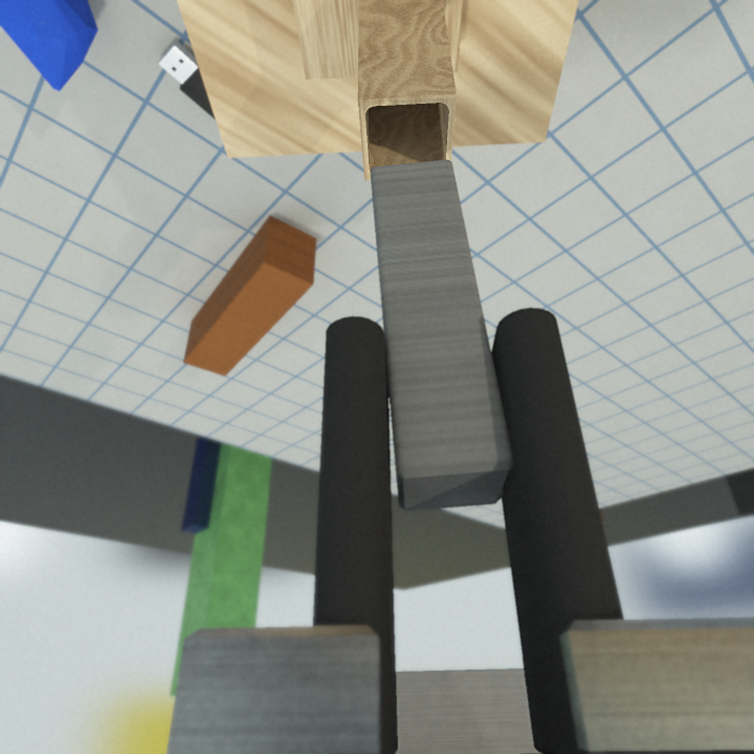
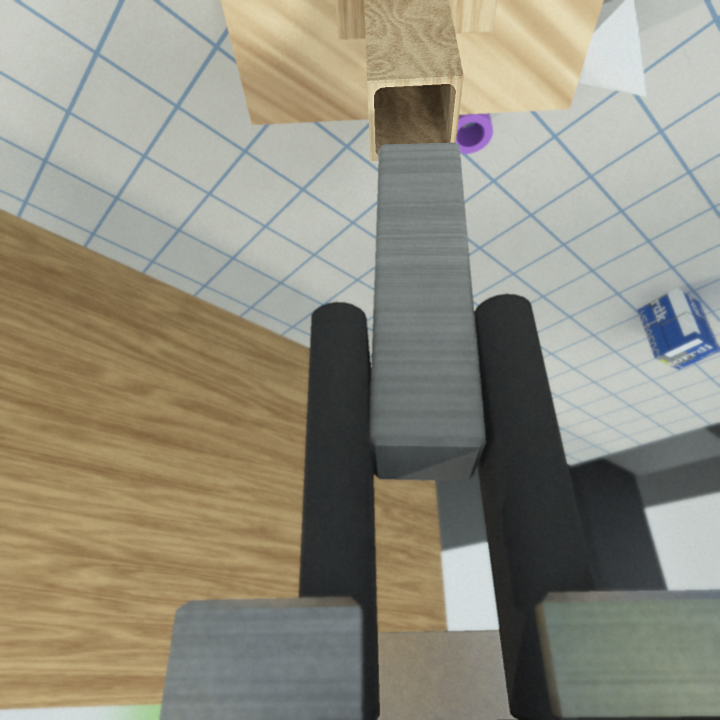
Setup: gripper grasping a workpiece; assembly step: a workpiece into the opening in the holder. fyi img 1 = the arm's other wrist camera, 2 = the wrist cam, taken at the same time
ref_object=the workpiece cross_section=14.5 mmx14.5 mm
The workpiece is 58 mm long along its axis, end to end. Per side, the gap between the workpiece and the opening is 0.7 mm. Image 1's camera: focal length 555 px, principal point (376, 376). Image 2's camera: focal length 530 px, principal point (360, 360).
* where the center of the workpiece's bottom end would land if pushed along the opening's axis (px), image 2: (412, 123)
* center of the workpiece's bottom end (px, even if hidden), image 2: (418, 173)
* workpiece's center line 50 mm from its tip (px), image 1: (445, 439)
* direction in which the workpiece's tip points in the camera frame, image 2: [0.04, -0.85, 0.52]
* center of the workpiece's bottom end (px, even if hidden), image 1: (411, 193)

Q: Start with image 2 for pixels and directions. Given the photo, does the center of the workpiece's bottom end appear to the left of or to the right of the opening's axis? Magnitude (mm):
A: 0 mm

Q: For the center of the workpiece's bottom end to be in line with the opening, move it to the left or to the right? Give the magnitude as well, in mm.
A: 0 mm
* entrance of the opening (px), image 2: (413, 123)

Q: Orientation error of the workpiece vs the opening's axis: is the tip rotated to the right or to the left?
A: right

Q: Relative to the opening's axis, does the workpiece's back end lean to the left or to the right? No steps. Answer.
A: left

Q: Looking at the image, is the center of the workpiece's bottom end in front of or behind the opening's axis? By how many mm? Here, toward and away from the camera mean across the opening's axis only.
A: 0 mm
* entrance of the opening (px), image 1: (407, 141)
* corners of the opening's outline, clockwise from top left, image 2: (373, 87), (456, 83), (449, 154), (375, 157)
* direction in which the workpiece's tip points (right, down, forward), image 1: [-0.06, -0.85, 0.52]
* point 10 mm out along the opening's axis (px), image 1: (409, 175)
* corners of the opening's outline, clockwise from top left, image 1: (364, 106), (449, 102), (445, 173), (369, 176)
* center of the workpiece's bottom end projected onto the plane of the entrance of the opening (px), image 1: (407, 141)
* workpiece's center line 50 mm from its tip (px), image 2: (423, 412)
